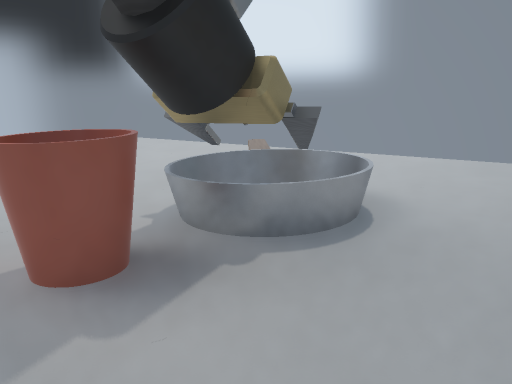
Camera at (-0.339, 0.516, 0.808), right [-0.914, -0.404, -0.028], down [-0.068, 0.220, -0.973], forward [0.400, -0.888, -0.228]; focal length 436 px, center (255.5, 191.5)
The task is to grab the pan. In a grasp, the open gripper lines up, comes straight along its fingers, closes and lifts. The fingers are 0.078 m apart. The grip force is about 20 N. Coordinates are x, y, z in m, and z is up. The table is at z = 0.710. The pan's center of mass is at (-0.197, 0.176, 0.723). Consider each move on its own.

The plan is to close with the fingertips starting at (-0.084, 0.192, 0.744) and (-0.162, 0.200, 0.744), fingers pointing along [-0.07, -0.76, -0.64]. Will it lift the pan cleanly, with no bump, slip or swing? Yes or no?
No

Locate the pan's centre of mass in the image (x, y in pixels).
(267, 191)

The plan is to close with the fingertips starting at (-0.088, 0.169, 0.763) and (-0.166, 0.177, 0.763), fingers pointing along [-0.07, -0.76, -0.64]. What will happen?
The fingers miss it, and close on air.
